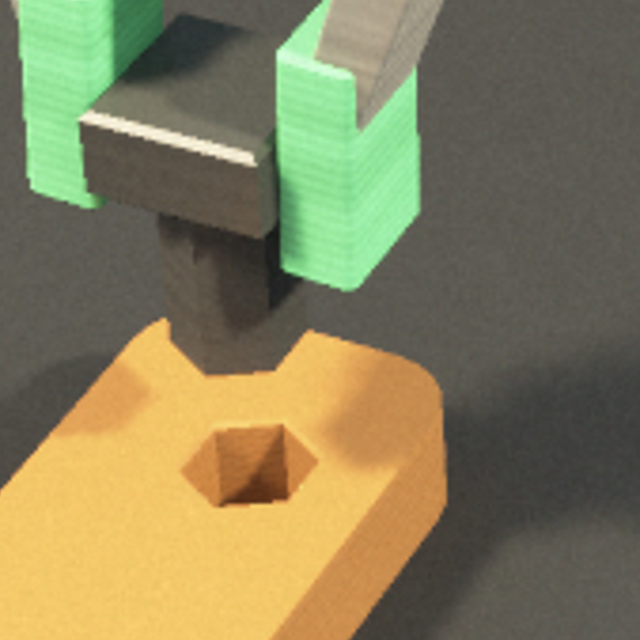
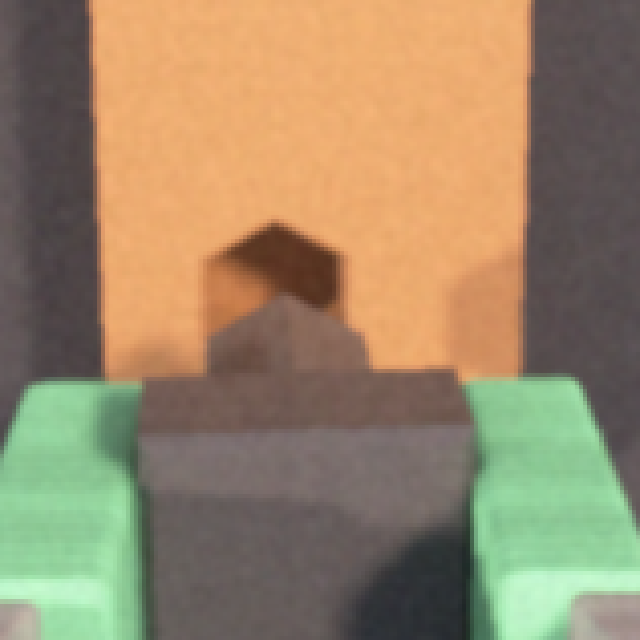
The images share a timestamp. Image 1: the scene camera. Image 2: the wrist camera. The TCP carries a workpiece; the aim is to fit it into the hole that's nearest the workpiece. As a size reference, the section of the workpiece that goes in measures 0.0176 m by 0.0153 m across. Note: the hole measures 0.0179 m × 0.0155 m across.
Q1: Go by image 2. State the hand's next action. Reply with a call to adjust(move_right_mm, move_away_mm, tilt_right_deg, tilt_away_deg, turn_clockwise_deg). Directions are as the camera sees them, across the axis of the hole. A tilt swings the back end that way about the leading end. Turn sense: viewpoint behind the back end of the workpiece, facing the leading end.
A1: adjust(0.0, 0.0, 0, 0, 0)
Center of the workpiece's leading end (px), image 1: (239, 342)
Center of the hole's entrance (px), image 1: (249, 461)
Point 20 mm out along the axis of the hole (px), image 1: (239, 339)
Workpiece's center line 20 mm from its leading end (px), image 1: (228, 216)
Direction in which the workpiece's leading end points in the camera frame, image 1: [0.03, 0.86, 0.51]
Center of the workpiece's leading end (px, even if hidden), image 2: (284, 374)
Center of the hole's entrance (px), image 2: (276, 302)
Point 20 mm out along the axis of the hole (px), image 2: (284, 376)
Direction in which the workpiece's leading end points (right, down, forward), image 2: [-0.08, -0.25, 0.96]
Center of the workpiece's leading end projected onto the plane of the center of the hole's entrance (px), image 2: (276, 302)
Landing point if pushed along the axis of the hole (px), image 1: (249, 461)
